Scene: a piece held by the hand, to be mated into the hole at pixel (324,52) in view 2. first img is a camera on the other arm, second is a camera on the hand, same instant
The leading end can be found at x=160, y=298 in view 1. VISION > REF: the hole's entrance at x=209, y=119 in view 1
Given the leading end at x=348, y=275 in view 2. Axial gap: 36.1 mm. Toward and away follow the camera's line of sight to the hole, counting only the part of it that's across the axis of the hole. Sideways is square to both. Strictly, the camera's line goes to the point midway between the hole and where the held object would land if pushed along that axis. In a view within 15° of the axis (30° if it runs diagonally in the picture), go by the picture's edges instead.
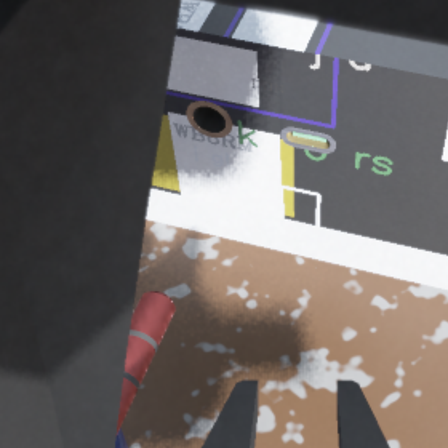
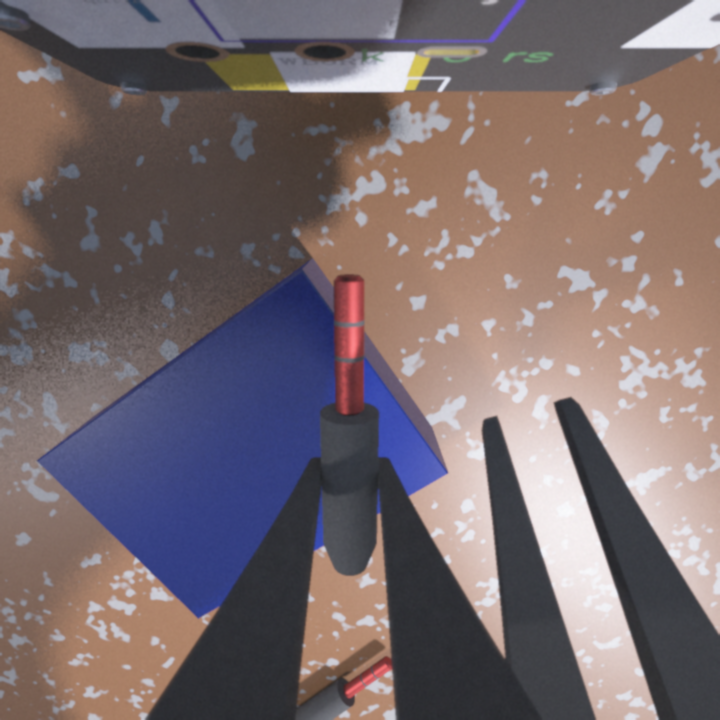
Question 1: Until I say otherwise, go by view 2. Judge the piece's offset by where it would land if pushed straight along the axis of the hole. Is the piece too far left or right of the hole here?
right
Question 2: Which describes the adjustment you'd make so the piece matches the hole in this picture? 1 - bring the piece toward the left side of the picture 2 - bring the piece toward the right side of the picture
1
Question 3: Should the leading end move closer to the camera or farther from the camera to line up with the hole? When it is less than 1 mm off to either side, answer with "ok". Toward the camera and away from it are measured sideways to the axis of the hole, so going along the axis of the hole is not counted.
closer
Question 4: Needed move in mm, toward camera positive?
9.4 mm
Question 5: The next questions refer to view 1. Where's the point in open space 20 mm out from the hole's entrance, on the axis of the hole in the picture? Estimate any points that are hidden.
x=170, y=192
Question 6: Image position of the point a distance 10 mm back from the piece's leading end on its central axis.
x=137, y=346
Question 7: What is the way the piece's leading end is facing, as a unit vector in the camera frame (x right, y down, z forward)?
[0.28, -0.73, 0.62]
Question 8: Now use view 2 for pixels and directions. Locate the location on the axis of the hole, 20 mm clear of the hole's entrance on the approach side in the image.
x=327, y=187
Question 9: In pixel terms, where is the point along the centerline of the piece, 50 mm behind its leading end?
x=349, y=490
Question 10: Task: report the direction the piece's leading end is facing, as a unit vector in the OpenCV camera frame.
[0.00, -0.95, -0.31]
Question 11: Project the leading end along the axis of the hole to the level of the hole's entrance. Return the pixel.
x=348, y=69
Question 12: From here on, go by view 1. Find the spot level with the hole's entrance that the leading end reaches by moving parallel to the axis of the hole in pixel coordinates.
x=229, y=157
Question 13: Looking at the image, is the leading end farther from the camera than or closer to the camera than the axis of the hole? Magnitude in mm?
farther, 7.4 mm
